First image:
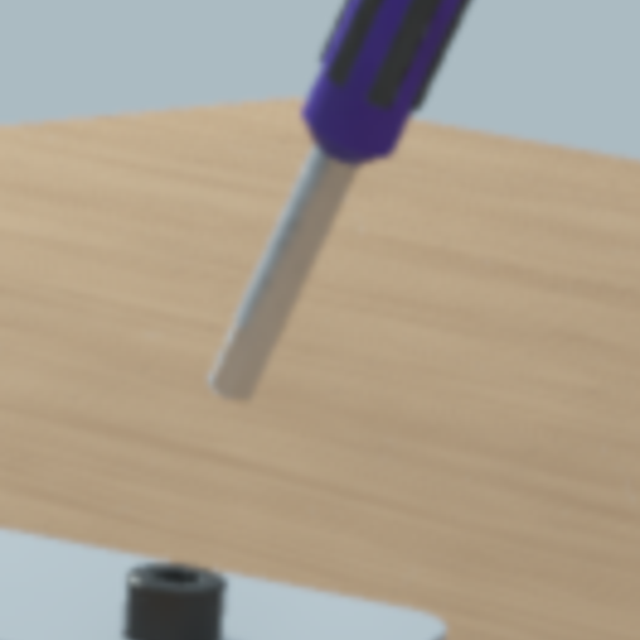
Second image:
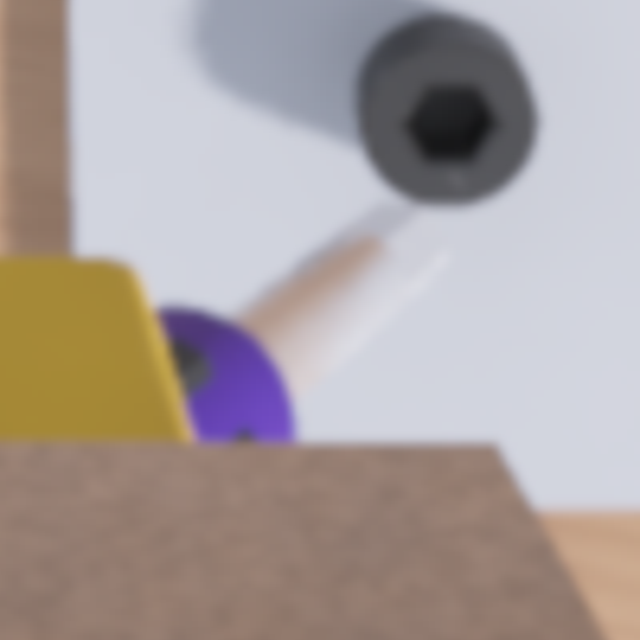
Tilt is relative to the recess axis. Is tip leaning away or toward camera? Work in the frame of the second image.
away
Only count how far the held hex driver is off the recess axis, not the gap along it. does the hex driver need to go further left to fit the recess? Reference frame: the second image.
no
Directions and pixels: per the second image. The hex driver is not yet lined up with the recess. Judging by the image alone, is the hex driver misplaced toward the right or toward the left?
Toward the left
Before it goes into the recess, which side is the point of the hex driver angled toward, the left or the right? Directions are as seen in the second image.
It's angled toward the right.
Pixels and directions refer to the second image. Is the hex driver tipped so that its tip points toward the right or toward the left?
Its tip points toward the right.
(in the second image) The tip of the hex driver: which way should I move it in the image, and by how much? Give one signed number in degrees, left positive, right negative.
20°
